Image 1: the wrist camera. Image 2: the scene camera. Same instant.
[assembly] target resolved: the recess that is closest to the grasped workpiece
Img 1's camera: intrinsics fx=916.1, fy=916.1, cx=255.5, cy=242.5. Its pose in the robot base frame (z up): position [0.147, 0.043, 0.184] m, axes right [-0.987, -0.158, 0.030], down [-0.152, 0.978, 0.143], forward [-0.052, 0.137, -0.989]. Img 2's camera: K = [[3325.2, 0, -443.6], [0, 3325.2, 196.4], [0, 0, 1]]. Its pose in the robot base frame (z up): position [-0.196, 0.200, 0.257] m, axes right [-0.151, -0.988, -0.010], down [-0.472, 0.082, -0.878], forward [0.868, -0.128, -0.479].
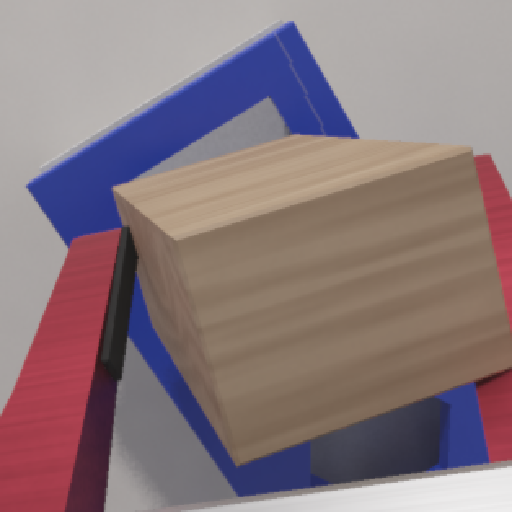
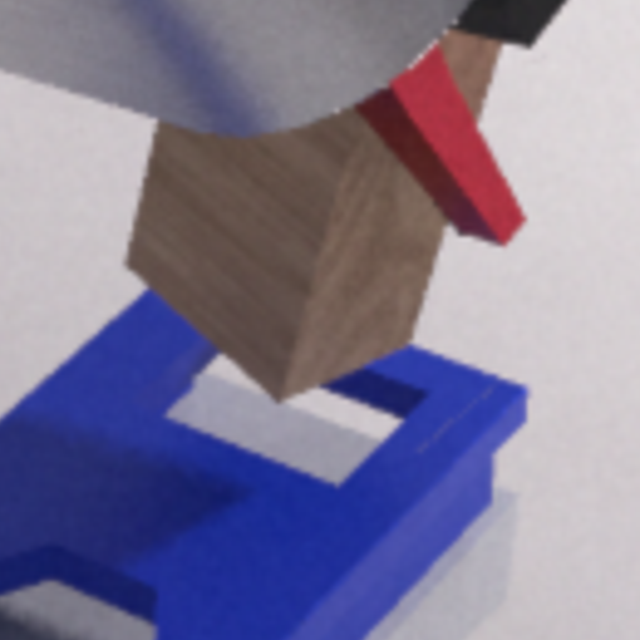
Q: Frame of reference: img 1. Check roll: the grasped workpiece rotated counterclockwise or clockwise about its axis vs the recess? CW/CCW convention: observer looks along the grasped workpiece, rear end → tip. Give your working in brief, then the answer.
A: Across its tip, its midline runs from [132, 257] to [311, 202]
Matched to the recess, that would run from [143, 282] to [300, 178]
So it's rolled about 17° clockwise
Answer: clockwise

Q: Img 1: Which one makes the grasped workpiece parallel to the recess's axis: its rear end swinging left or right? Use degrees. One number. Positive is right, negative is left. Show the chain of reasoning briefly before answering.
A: Tip at [223, 229]
50 mm back along its center line: [326, 288]
If it were straight, that would be at [249, 340]
The difference has a component of 77.0 px right
At about 9.95 px/mm, that's 77.0 / 9.95 = 7.7 mm
Its rear end leans asin(7.7 / 50) = 9° that way, so its tip points left
Answer: -9

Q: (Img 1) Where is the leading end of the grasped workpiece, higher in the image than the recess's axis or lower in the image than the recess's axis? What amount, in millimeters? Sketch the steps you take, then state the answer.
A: Tip at [223, 229], recess at [228, 201]
Gap along the axis ≈ 13.6 mm
Pushed straight in, it lands at [219, 211]
Its miss has a component of 9.9 px toward the bottom of the picture
Scale that way ≈ 5.88 px/mm
Offset = 9.9 / 5.88 = 1.7 mm
Answer: 1.7 mm lower

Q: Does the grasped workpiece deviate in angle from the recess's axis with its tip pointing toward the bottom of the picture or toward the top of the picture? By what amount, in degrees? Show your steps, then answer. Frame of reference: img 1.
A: Tip at [223, 229]
50 mm back along its center line: [326, 288]
If it were straight, that would be at [249, 340]
The difference has a component of 47.4 px toward the top of the picture
At about 9.54 px/mm, that's 47.4 / 9.54 = 5.0 mm
Its rear end leans asin(5.0 / 50) = 6° that way, so its tip points toward the bottom of the picture
Answer: 6 degrees down

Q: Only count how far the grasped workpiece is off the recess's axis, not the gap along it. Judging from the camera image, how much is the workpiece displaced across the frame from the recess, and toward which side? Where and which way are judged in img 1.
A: 1.6 mm toward the left
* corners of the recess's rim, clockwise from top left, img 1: [115, 190], [270, 95], [338, 211], [188, 302]
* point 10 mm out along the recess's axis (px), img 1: [232, 213]
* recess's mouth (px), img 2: [279, 397]
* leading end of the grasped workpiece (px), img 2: [265, 306]
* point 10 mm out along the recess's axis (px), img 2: [282, 333]
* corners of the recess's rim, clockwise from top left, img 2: [130, 401], [224, 315], [430, 392], [338, 485]
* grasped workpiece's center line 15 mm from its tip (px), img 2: [289, 215]
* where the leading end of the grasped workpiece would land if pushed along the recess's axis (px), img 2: [261, 393]
